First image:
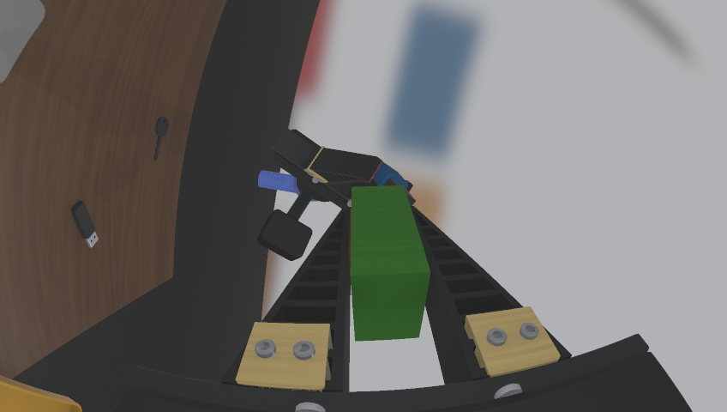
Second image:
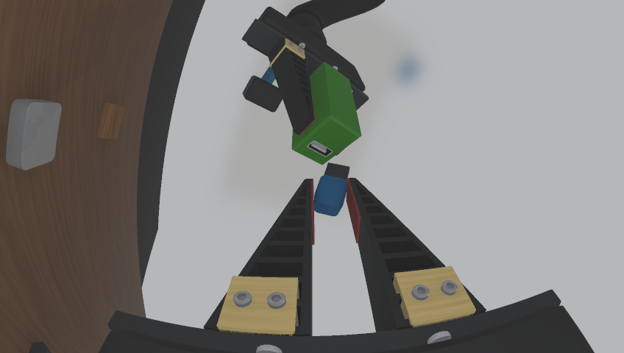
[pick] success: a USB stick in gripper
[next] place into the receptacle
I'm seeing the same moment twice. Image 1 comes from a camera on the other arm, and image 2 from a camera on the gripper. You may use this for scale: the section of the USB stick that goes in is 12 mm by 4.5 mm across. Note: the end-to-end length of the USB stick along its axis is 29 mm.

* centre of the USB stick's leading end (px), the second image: (338, 167)
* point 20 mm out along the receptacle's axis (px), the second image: (321, 179)
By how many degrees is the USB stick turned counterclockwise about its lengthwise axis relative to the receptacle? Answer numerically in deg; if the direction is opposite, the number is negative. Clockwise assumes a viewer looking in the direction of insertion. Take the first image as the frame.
40
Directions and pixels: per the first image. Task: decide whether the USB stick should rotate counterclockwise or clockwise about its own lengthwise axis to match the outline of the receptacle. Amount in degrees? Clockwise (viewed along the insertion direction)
40° clockwise
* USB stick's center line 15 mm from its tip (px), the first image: (392, 183)
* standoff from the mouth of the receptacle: 5.7 mm
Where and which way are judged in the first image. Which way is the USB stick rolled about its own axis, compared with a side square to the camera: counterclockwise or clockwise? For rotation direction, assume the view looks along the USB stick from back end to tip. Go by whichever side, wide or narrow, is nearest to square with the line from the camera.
clockwise
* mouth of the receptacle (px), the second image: (320, 148)
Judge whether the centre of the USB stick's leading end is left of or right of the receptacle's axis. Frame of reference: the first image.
right
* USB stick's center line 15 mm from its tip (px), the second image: (332, 187)
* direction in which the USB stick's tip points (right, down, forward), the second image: [0.28, -0.72, 0.63]
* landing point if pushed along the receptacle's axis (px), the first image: (407, 205)
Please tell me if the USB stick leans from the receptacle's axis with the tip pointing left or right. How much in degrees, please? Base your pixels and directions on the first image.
15° right
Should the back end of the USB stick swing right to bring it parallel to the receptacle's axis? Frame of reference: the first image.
yes
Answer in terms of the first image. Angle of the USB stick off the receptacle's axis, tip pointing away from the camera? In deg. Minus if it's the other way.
9
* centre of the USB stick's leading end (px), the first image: (405, 199)
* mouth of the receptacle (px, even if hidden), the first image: (377, 206)
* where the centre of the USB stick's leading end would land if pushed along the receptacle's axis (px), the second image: (337, 159)
